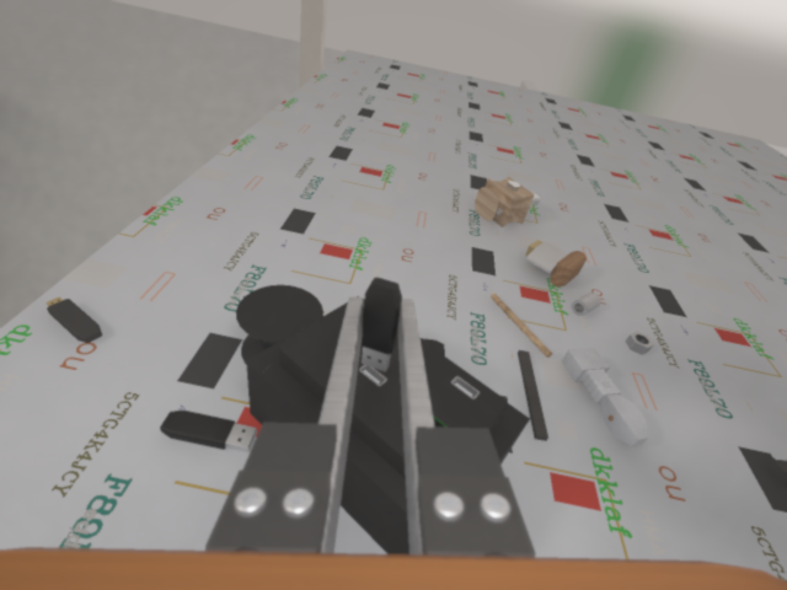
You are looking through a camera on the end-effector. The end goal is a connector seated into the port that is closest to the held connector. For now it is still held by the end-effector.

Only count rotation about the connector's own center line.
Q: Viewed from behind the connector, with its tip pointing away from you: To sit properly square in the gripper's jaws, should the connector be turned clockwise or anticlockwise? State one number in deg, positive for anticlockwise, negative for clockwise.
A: +19.8

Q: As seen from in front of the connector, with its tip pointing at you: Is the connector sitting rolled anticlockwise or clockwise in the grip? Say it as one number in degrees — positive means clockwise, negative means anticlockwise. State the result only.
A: -19.8
